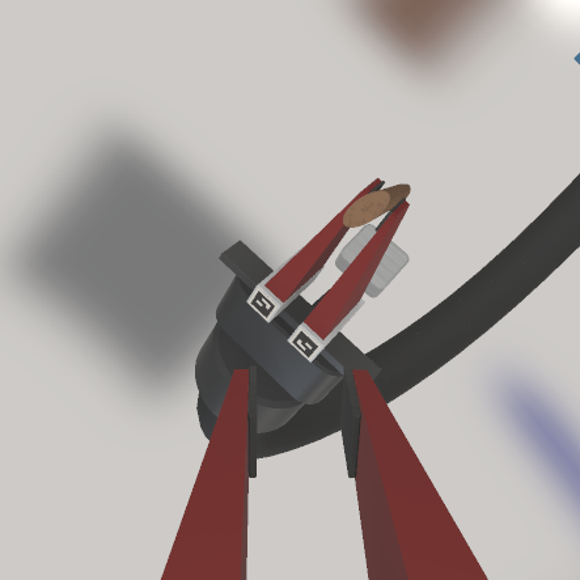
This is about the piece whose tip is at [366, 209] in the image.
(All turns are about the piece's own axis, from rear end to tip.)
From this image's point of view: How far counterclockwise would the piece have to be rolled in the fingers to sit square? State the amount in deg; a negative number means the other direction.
+15
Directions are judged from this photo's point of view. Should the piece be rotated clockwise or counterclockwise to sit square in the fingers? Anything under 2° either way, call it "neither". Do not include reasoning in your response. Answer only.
counterclockwise
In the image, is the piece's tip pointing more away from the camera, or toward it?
toward
